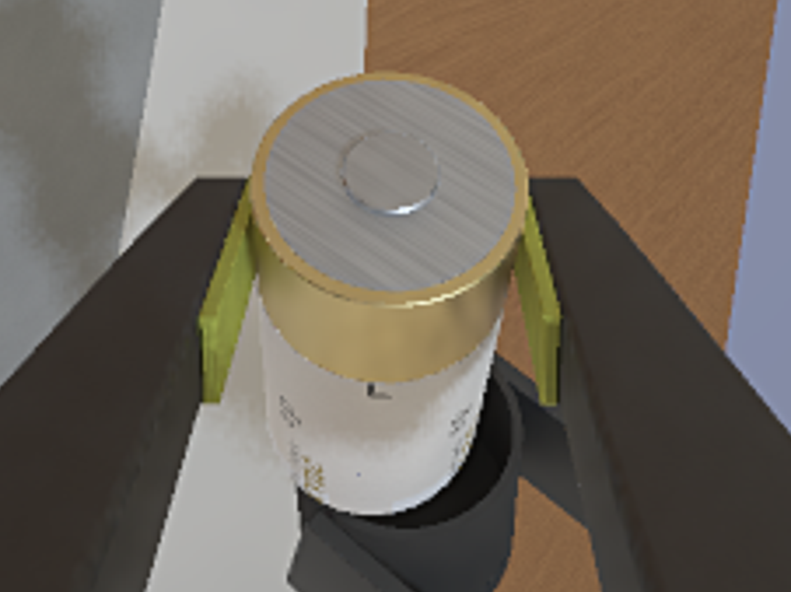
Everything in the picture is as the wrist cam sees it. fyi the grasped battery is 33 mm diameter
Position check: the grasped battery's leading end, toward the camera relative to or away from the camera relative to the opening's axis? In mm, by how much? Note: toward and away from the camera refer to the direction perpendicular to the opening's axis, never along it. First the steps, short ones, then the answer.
Tip at (372, 403), opening at (407, 424)
Gap along the axis ≈ 3.3 mm
Pushed straight in, it lands at (372, 416)
Its miss has a component of 8.0 px away from the camera
Scale that way ≈ 5.67 px/mm
Offset = 8.0 / 5.67 = 1.4 mm
Final answer: 1.4 mm away

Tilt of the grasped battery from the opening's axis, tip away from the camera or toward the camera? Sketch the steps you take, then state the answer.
Tip at (372, 403)
50 mm back along its center line: (386, 227)
If it were straight, that would be at (365, 167)
The difference has a component of 55.2 px toward the camera
At about 5.58 px/mm, that's 55.2 / 5.58 = 9.9 mm
Its rear end leans asin(9.9 / 50) = 11° that way, so its tip points away from the camera
Final answer: Away

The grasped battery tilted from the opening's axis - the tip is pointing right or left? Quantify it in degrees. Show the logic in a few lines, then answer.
Tip at (372, 403)
50 mm back along its center line: (386, 227)
If it were straight, that would be at (365, 167)
The difference has a component of 20.7 px right
At about 7.75 px/mm, that's 20.7 / 7.75 = 2.7 mm
Its rear end leans asin(2.7 / 50) = 3° that way, so its tip points left
Final answer: 3° left

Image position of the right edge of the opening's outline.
(512, 421)

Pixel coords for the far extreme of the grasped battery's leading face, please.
(372, 307)

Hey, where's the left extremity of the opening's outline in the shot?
(301, 426)

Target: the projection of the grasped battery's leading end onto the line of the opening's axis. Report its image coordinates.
(407, 411)
